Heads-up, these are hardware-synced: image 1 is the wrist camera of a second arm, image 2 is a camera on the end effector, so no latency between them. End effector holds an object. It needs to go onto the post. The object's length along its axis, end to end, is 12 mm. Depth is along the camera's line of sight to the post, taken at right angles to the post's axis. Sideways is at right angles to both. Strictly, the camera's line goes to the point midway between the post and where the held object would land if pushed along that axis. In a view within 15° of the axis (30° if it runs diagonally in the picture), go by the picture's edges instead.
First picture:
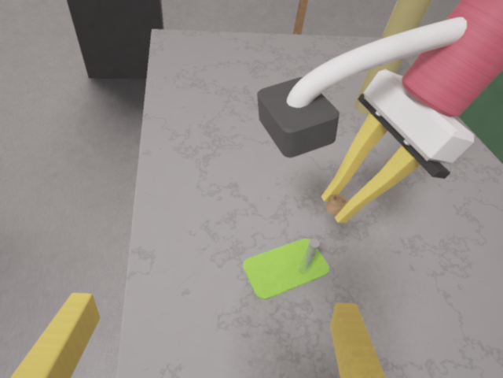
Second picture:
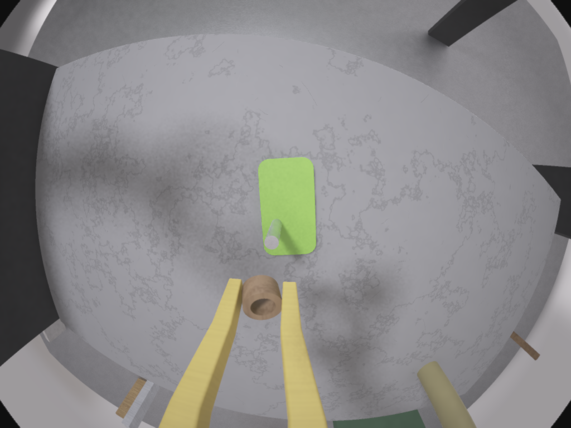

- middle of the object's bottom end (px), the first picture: [335, 210]
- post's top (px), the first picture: [314, 243]
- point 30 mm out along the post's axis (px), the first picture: [322, 225]
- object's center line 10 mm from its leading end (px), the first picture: [338, 201]
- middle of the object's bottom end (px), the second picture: [260, 288]
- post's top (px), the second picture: [271, 242]
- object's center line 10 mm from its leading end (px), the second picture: [262, 303]
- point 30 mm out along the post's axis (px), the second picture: [266, 259]
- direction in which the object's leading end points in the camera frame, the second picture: [-0.20, -0.37, 0.91]
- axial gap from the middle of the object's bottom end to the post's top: 50.8 mm
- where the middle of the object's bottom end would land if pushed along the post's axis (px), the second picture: [269, 251]
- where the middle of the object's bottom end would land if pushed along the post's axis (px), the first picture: [320, 242]
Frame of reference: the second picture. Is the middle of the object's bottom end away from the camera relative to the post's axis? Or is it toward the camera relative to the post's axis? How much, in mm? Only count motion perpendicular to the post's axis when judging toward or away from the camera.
away, 6.5 mm
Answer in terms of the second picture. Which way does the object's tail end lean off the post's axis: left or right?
right
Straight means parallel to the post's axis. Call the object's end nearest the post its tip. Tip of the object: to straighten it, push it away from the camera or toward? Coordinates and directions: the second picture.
Away
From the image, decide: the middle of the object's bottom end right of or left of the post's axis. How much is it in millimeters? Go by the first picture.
right, 5.2 mm
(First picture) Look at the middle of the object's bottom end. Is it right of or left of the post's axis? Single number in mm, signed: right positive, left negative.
5.2
